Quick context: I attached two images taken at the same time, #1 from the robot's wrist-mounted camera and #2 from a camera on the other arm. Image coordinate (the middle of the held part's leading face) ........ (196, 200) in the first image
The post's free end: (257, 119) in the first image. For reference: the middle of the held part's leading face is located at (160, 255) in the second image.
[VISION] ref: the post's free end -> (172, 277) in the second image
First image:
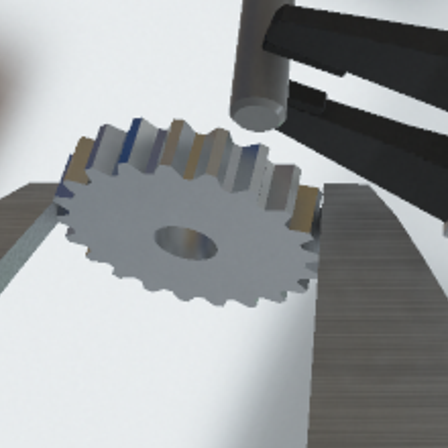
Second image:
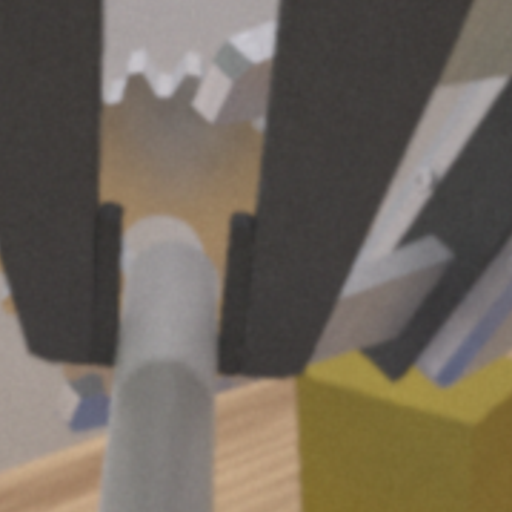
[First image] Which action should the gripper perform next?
Tilt the held part's rear end 7 degrees to the right, pivoting on its leading end. Move the held part 8.9 mm to the right. Then slide it straight on.
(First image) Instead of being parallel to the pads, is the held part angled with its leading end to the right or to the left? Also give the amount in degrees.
right, 8 degrees
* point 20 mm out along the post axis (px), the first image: (248, 216)
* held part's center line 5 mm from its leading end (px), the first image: (190, 225)
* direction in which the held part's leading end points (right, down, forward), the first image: [0.15, -0.80, 0.58]
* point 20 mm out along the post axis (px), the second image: (178, 187)
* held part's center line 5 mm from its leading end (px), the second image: (162, 239)
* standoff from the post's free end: 18.1 mm
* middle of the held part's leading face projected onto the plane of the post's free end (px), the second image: (153, 339)
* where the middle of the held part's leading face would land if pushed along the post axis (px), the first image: (207, 113)
